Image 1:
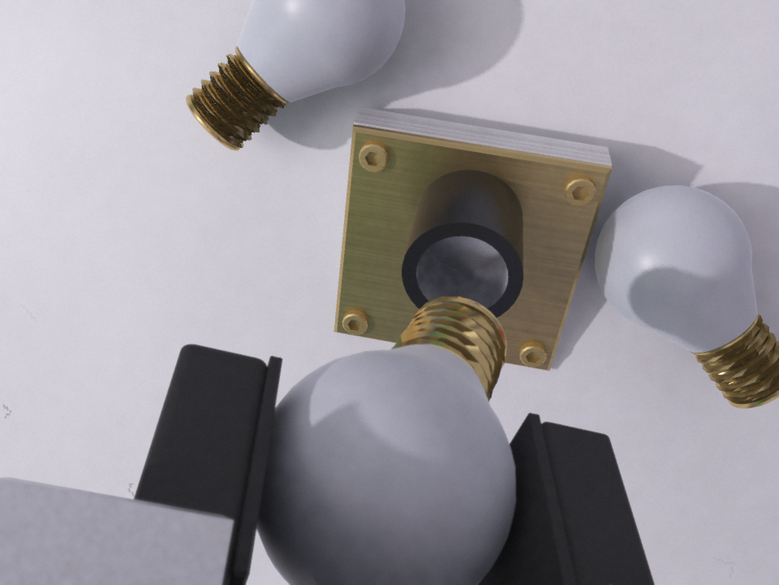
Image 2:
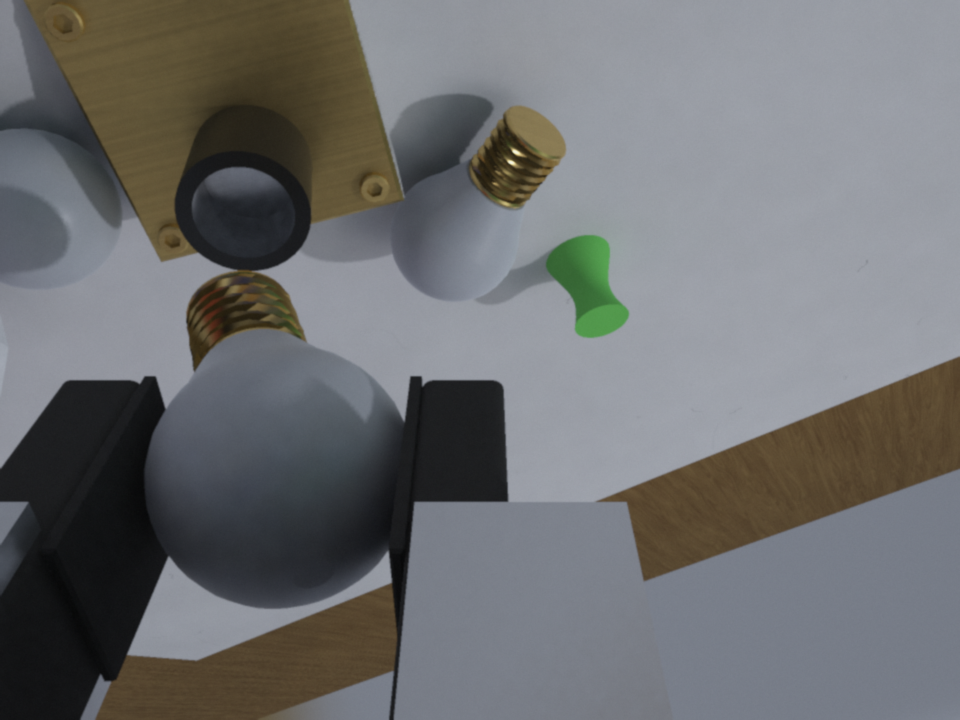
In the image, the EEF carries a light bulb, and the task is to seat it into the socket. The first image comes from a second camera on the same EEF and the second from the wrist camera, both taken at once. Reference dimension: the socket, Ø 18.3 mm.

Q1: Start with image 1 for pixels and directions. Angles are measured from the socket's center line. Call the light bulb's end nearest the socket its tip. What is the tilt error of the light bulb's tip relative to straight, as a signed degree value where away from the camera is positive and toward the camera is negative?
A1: +6°
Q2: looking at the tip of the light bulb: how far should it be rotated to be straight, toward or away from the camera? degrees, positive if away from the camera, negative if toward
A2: -6°
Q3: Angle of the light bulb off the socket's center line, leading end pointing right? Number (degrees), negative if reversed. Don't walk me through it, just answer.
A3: 12
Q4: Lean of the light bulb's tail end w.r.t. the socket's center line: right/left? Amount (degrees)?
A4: 12° left
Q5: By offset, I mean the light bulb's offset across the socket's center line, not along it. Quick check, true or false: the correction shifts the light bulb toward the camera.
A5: False
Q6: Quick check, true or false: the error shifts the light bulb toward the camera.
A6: True
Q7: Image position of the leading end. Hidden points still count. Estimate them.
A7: (458, 339)
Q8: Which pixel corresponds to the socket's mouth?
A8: (461, 276)
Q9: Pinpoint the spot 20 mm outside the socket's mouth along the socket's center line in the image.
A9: (454, 336)
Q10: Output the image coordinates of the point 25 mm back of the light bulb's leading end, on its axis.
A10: (412, 426)
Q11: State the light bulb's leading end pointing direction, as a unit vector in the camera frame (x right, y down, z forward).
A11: [0.34, -0.42, 0.84]
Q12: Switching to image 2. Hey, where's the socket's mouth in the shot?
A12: (244, 214)
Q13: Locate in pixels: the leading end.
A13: (239, 313)
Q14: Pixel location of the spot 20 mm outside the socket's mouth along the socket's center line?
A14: (234, 268)
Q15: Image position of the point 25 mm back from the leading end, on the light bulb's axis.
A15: (268, 412)
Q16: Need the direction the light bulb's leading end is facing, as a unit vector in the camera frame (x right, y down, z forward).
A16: [-0.38, -0.59, 0.71]
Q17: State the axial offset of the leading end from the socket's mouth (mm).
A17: 27
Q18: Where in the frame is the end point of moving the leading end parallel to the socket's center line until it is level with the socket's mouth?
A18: (251, 235)
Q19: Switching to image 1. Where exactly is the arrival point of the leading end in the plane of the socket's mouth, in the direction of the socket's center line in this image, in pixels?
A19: (467, 257)
